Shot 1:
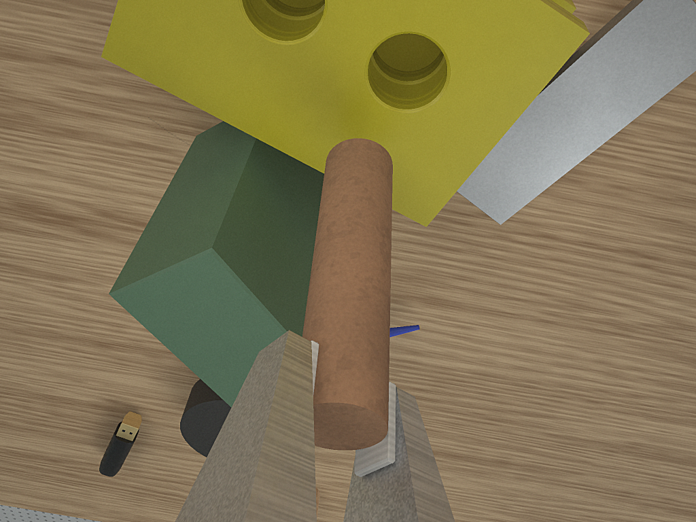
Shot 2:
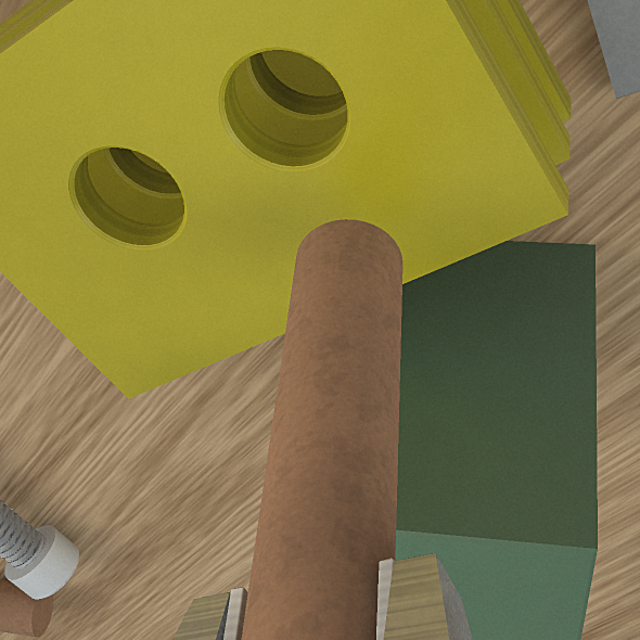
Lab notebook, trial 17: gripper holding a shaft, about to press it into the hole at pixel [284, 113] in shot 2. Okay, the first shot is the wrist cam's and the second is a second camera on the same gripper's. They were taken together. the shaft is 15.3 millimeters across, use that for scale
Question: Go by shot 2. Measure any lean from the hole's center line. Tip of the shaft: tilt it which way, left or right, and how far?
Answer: 6.6° to the right
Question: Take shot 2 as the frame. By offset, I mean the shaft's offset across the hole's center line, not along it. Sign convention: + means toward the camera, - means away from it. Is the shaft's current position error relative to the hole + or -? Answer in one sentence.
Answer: The error is -.
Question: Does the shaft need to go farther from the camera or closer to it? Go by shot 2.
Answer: Closer to the camera, by 12.4 mm.
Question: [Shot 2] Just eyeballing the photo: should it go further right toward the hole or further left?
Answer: It should go further left.
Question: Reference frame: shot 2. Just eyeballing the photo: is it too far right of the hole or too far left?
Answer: It's too far right.
